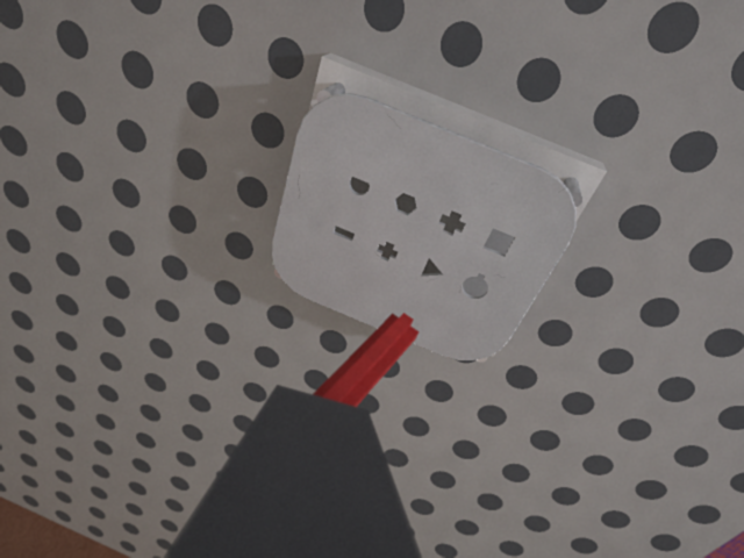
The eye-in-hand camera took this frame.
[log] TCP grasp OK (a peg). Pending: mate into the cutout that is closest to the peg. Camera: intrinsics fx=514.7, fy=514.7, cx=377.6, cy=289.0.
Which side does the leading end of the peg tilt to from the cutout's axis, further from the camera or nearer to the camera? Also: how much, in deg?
11 degrees nearer
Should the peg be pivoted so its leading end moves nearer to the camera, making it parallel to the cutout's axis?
no
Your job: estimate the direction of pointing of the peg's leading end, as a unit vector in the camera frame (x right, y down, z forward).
[0.56, -0.52, 0.65]
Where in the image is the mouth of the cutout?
(452, 223)
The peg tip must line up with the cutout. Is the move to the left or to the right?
right
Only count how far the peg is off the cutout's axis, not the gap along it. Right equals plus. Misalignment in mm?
-3.7 mm
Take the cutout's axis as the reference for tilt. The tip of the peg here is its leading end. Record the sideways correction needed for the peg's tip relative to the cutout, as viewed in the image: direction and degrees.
Left, 18°
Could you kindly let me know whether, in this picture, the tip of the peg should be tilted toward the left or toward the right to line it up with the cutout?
The tip should be tilted toward the left.
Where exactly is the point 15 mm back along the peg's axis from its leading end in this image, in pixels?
(365, 367)
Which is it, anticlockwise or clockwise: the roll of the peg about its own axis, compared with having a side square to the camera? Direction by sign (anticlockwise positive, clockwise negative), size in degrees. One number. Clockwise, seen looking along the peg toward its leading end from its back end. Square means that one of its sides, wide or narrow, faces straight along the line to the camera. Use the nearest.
12
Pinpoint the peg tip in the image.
(404, 325)
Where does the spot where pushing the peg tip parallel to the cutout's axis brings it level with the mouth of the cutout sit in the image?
(443, 212)
